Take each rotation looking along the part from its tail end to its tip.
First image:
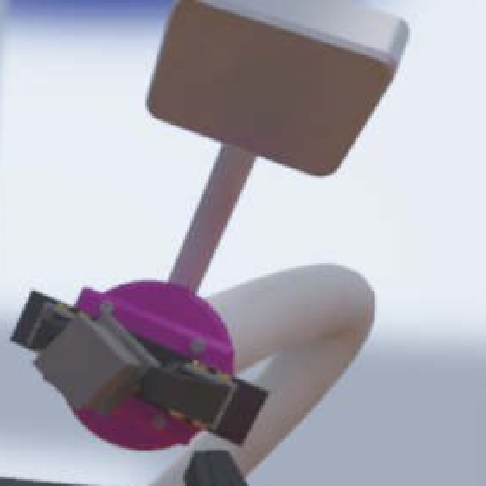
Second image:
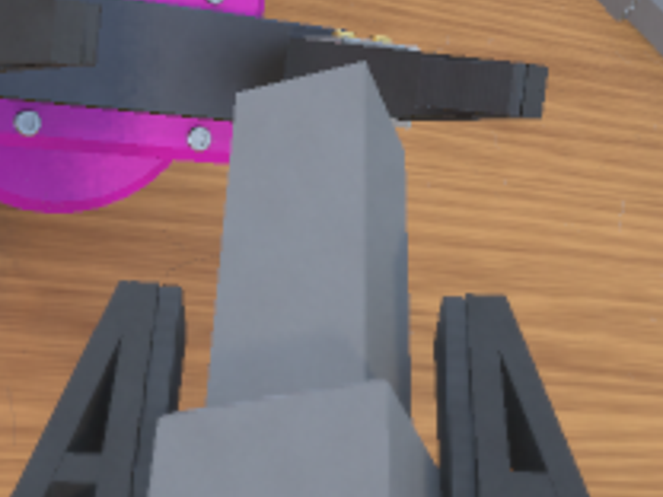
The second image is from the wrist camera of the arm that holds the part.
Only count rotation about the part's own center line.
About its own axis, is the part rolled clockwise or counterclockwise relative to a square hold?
counterclockwise
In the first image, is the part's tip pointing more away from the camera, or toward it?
toward
